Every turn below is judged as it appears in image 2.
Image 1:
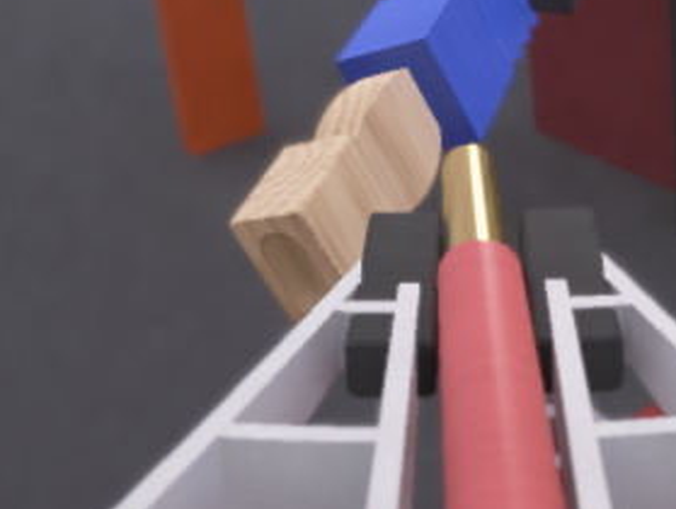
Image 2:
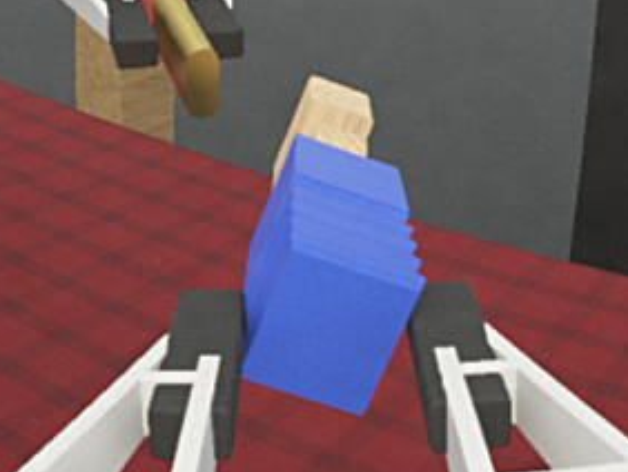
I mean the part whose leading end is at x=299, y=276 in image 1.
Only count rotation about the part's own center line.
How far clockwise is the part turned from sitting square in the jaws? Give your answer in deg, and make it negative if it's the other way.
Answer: 23
